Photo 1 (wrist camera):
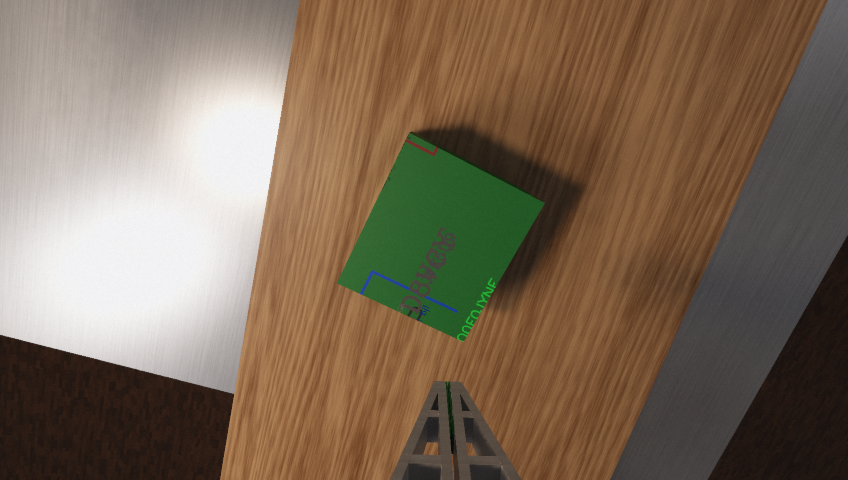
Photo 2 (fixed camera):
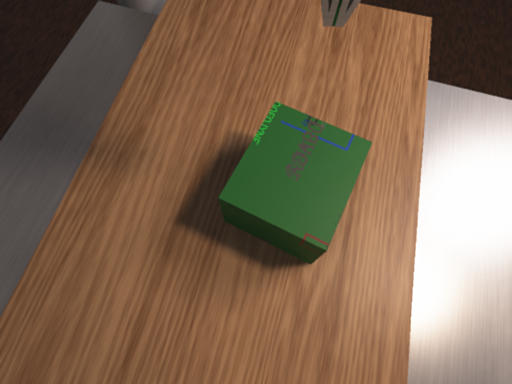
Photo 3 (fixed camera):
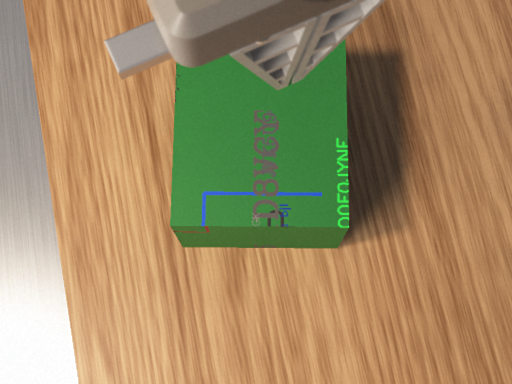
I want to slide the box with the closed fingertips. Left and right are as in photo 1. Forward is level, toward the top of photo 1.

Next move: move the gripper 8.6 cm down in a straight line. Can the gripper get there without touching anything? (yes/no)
yes
